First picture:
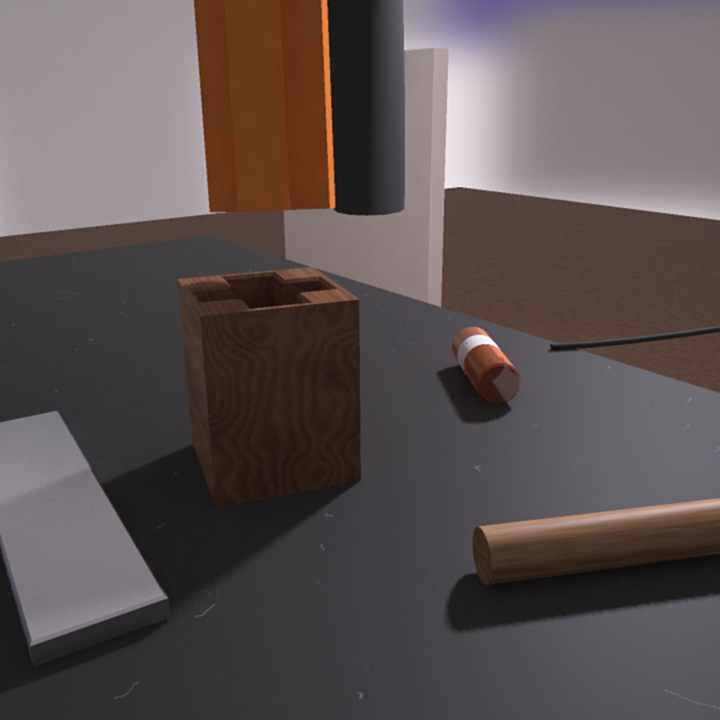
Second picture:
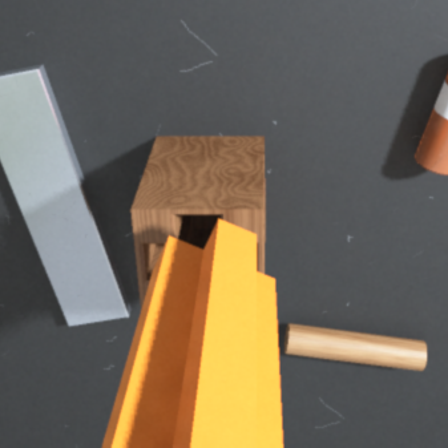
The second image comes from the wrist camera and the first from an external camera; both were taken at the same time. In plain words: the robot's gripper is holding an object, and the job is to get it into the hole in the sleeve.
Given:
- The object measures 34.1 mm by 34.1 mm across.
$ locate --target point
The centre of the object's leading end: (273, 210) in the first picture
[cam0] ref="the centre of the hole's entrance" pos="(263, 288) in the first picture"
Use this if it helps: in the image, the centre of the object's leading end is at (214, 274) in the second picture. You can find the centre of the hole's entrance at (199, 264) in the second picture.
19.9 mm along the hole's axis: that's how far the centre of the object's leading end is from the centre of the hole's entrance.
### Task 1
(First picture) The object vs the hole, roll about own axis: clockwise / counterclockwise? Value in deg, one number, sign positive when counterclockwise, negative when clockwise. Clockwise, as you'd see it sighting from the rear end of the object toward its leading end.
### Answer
-25.3

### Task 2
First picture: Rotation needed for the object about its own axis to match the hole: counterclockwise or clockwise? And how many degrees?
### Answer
25.3° counterclockwise

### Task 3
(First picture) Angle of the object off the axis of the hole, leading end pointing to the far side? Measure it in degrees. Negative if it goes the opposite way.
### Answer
-7.6

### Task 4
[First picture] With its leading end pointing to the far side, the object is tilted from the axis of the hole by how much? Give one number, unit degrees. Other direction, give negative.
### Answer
-7.6

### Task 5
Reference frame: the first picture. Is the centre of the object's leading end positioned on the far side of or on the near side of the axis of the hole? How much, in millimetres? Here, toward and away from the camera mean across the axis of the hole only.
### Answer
12 mm to the far side

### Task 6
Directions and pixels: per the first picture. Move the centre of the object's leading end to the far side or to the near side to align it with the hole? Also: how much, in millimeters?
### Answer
12 mm to the near side

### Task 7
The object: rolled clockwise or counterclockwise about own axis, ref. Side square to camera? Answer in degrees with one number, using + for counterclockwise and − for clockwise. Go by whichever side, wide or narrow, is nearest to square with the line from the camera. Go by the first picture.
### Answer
-11.5

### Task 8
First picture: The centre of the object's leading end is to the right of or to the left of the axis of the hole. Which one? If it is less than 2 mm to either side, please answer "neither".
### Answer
right

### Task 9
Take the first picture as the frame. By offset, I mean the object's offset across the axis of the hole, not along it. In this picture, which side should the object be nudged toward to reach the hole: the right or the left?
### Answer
It should be nudged toward the left.
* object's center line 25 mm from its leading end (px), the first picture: (268, 119)
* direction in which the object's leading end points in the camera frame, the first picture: [0.03, 0.98, 0.21]
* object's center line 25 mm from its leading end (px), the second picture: (208, 321)
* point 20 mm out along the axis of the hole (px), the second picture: (193, 303)
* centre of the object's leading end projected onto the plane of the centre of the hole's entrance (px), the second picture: (219, 236)
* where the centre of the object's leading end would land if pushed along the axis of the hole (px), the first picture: (276, 278)

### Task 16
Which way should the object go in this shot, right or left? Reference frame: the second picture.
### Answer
It should go left.

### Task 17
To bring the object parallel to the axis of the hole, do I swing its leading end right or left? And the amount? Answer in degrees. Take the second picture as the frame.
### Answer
0.0°
